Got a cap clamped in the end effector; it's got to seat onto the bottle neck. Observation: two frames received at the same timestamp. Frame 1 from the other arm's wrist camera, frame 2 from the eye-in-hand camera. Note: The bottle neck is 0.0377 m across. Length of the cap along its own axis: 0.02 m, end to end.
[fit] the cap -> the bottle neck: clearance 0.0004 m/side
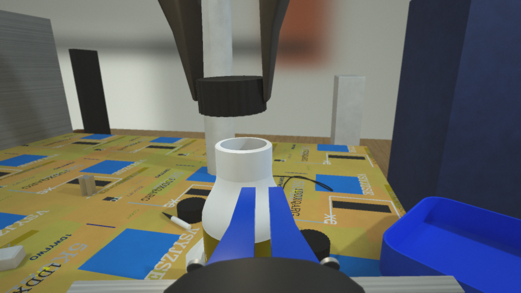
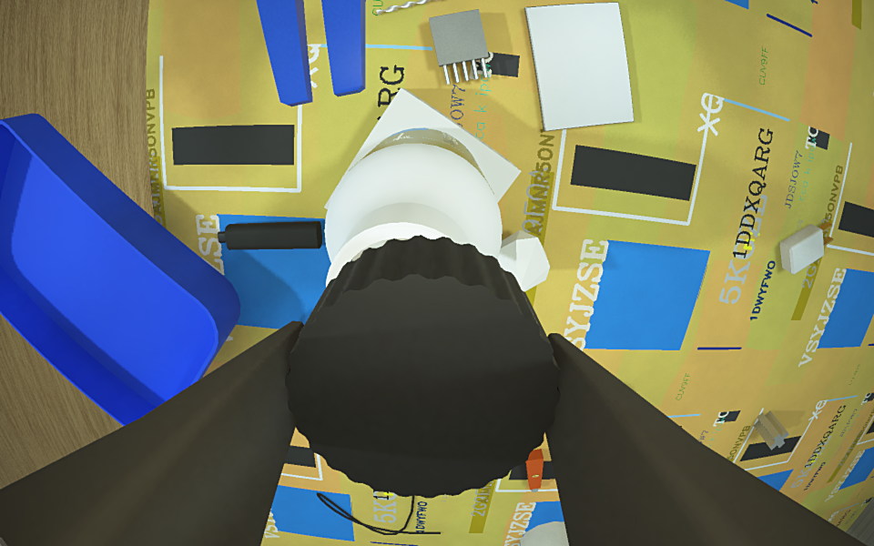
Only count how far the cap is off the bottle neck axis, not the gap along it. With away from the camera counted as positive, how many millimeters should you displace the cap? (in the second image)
2.4 mm
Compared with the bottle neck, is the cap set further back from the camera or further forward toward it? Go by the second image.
Further forward
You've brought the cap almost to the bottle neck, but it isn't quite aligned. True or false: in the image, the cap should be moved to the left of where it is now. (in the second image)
True
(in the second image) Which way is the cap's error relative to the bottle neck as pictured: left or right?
Right
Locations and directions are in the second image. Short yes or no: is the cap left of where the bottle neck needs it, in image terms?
No
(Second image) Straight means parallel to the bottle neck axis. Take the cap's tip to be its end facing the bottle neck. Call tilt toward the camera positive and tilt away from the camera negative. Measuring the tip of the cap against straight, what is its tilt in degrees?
-3°
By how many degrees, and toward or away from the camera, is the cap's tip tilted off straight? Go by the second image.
3 degrees, away from the camera.
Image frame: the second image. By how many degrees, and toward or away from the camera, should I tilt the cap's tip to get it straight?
3 degrees, toward the camera.
